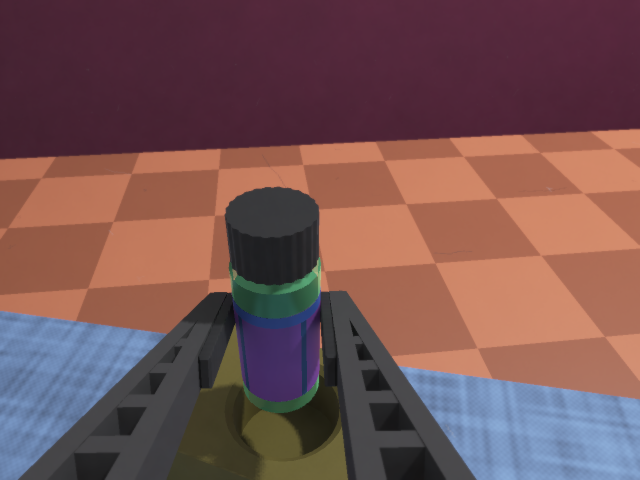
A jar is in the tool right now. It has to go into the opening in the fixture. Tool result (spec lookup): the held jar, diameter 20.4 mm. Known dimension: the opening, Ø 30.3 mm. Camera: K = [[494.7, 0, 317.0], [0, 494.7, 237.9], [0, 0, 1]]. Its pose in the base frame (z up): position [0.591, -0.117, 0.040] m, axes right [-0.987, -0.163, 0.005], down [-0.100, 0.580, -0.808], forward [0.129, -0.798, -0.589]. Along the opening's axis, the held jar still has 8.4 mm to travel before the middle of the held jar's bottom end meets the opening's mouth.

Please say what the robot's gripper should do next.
It's lined up and straight, so push it straight in.

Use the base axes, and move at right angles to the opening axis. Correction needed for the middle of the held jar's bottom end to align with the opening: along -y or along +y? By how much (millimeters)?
0.1 mm -y

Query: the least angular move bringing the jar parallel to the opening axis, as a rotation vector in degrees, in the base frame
[0, 0, 0]

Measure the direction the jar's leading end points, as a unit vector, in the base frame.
[0.00, 0.00, -1.00]

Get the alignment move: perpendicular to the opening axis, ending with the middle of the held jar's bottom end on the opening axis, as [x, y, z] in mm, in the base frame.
[-1.0, -0.1, 0.0]
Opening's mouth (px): (286, 403)
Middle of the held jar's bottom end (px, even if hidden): (281, 384)
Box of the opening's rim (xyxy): [232, 361, 339, 454]
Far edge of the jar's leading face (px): (280, 361)
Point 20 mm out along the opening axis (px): (283, 356)
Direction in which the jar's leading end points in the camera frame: [-0.01, 0.81, 0.59]
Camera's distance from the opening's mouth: 14.8 cm
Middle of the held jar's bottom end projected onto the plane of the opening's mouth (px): (282, 403)
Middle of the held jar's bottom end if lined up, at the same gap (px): (285, 384)
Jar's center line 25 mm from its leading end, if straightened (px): (277, 319)
